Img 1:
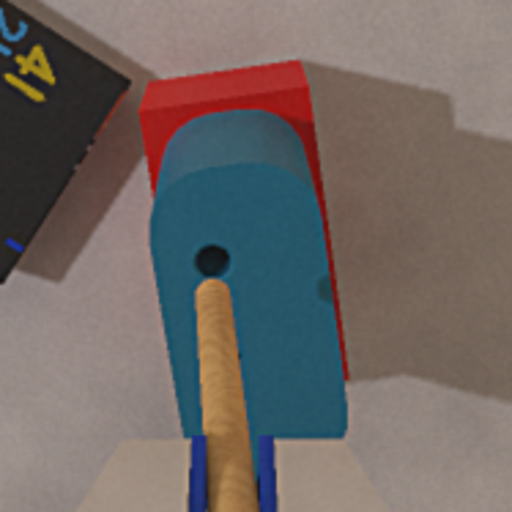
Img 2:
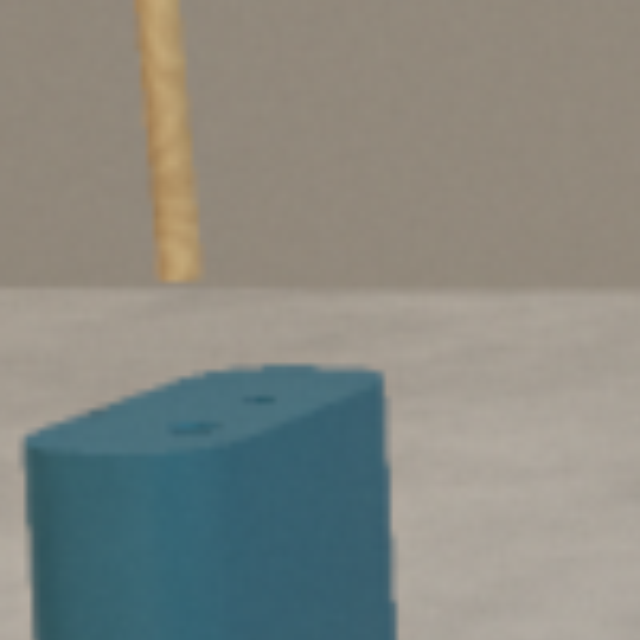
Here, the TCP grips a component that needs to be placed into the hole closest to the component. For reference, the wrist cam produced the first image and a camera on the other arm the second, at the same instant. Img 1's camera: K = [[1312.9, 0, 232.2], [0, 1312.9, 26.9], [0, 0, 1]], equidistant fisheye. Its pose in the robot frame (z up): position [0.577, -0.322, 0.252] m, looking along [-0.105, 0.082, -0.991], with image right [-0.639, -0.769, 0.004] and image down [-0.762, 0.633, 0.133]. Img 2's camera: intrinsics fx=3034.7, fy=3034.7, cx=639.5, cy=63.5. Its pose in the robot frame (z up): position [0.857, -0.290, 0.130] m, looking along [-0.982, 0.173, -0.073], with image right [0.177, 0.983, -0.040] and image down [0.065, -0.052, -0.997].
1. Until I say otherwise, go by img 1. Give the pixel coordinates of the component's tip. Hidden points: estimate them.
(212, 294)
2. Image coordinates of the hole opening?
(213, 263)
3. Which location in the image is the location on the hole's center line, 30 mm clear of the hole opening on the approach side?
(211, 336)
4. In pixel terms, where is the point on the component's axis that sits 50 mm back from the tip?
(228, 460)
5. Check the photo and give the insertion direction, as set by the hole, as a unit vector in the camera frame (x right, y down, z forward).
[0.00, -0.13, 0.99]
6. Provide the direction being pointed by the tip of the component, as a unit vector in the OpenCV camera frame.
[-0.05, -0.13, 0.99]
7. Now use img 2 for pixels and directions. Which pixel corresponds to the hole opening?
(192, 427)
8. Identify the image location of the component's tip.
(180, 280)
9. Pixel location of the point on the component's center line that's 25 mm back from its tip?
(161, 45)
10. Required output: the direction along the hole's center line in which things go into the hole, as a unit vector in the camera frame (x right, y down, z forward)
[0.04, 1.00, 0.07]
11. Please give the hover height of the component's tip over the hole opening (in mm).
16 mm
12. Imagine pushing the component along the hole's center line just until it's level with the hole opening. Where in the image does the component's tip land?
(188, 428)
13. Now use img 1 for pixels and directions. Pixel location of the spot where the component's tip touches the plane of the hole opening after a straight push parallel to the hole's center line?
(213, 258)
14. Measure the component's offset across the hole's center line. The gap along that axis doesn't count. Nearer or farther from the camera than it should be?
nearer
